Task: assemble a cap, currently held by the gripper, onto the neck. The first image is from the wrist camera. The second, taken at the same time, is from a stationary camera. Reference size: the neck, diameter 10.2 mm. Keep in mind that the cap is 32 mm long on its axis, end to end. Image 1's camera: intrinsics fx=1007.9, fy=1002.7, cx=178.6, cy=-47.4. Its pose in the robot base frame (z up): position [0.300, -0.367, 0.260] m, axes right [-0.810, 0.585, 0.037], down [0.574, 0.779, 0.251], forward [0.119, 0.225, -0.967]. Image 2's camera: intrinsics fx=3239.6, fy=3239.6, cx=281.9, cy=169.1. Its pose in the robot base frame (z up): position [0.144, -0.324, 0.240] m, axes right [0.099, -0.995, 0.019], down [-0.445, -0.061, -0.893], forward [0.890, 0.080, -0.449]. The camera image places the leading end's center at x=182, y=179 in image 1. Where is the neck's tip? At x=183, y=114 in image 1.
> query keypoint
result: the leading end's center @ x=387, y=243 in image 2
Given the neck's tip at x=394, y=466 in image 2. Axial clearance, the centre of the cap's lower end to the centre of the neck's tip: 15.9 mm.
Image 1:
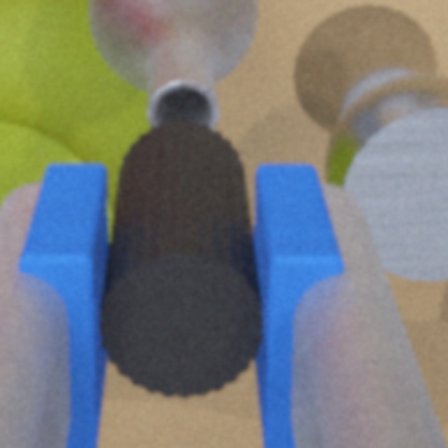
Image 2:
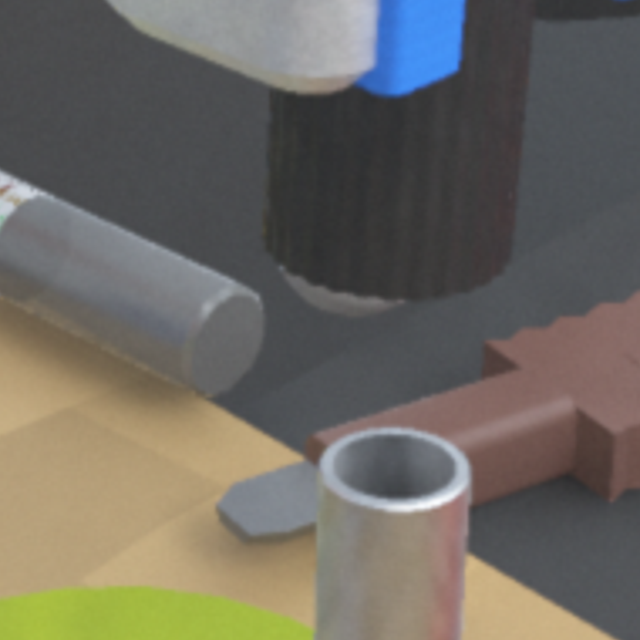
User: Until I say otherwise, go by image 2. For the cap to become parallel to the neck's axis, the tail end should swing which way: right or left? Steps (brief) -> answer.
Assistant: Leading end at x=387, y=243
10 mm back along its center line: x=397, y=104
If it were straight, that would be at x=392, y=105
The difference has a component of 5.4 px right
At about 15.6 px/mm, that's 5.4 / 15.6 = 0.3 mm
Its tail end leans asin(0.3 / 10) = 2° that way, so its leading end points left
Answer: left
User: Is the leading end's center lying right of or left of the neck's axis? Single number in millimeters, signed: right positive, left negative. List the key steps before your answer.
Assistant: Leading end at x=387, y=243, neck at x=394, y=466
Gap along the axis ≈ 15.9 mm
Pushed straight on, it lands at x=379, y=450
Its miss has a component of 16.0 px left
Scale that way ≈ 14.84 px/mm
Offset = 16.0 / 14.84 = 1.1 mm
Answer: -1.1
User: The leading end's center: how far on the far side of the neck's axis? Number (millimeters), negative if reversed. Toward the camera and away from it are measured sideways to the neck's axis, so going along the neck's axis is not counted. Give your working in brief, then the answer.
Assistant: Image 2: leading end at x=387, y=243, neck at x=394, y=466
Image 1: leading end at x=182, y=179, neck at x=183, y=114
Let g be the gap along the axis, d the offset away from image 2's camera, and s the offset to the right in image 2
s ≈ -1.1 mm
In image 2 it looks 14.5 mm out along the axis: 0.85 g + 0.53 d = 14.5
In image 1 it looks -1.1 mm across the axis (right is positive): -0.84 d - 0.55 s = -1.1
Solving: g = 15.8 mm, d = 2.0 mm
Answer: 2.0
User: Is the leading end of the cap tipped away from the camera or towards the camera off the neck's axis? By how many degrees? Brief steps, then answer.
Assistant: If it were straight, the cap would be seen about 62° from end-on
It's seen about 63° from end-on
Its tail end leans 63 - 62 = 1° away from the camera, so its leading end points towards the camera
Answer: towards, 1 degree
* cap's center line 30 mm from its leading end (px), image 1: x=181, y=315
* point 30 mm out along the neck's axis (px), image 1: x=194, y=220
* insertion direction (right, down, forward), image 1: [-0.04, -0.25, 0.97]
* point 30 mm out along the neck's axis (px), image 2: x=411, y=60
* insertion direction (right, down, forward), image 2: [-0.02, 0.89, 0.45]
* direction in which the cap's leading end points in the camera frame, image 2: [-0.05, 0.90, 0.43]
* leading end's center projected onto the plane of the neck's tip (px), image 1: x=177, y=127
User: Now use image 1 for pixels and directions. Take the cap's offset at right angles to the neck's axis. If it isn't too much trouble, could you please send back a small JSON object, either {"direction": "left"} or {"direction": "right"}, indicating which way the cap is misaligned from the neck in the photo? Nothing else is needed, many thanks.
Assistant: {"direction": "left"}
